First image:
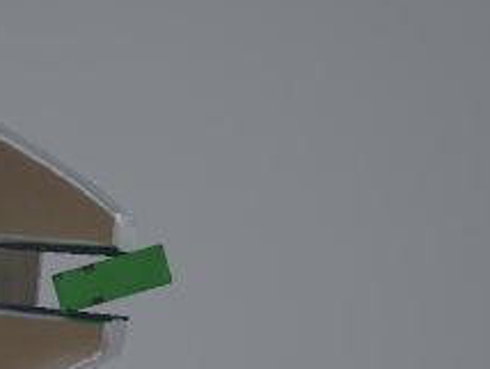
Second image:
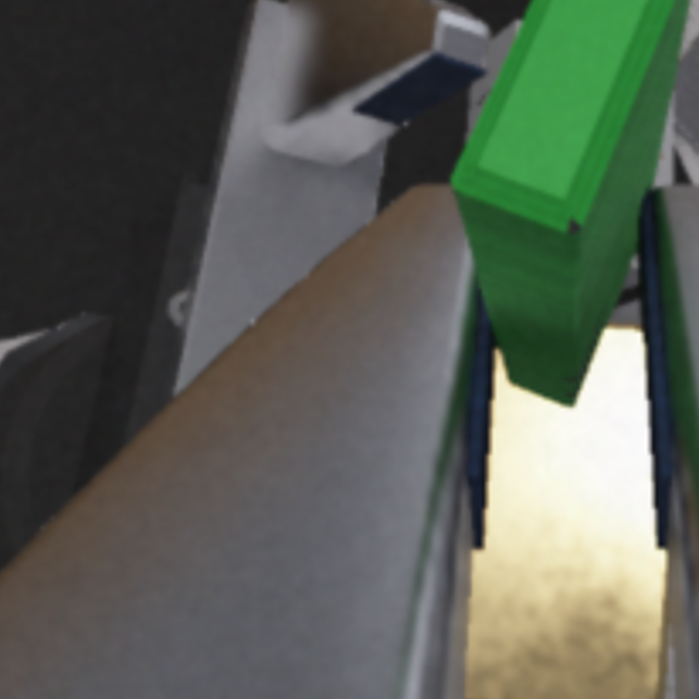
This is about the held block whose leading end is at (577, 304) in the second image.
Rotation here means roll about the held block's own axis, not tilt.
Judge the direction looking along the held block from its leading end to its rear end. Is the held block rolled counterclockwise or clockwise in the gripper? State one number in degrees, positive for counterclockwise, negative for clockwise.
22

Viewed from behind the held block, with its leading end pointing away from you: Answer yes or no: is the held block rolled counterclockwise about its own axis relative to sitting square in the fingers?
no
